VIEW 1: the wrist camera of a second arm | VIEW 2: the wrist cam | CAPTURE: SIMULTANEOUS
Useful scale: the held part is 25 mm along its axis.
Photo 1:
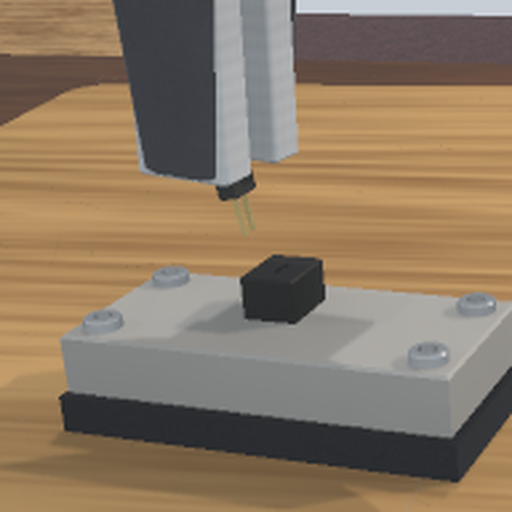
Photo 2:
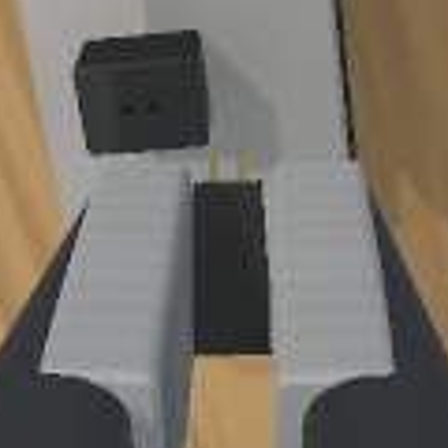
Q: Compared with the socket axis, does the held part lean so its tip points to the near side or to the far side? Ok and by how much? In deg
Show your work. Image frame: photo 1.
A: If it were straight, the held part would be seen about 72° from end-on
It's seen about 76° from end-on
Its tail end leans 76 - 72 = 4° to the far side, so its tip points to the near side
Answer: 4 deg to the near side

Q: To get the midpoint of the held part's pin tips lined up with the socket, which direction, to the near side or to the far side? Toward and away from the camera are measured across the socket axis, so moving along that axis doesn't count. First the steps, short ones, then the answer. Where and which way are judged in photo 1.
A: Photo 1: tip at [249, 232], socket at [281, 267]
Photo 2: tip at [226, 147], socket at [140, 109]
Let g be the gap along the axis, d the offset away from photo 1's camera, and s the offset to the right in photo 1
s ≈ -4.8 mm
In photo 1 it looks 6.4 mm out along the axis: 0.94 g + 0.33 d = 6.4
In photo 2 it looks 8.6 mm across the axis (right is positive): -0.65 d - 0.76 s = 8.6
Solving: g = 9.5 mm, d = -7.6 mm
Answer: far side

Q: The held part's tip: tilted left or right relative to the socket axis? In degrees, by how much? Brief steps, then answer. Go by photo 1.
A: Tip at [249, 232]
10 mm back along its center line: [233, 176]
If it were straight, that would be at [243, 175]
The difference has a component of 10.0 px left
At about 6.06 px/mm, that's 10.0 / 6.06 = 1.7 mm
Its tail end leans asin(1.7 / 10) = 10° that way, so its tip points right
Answer: 10 deg right
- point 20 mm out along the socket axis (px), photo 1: [270, 158]
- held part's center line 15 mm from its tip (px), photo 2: [230, 257]
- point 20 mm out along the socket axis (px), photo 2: [118, 210]
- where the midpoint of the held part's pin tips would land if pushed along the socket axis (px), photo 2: [228, 104]
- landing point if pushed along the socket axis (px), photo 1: [255, 285]
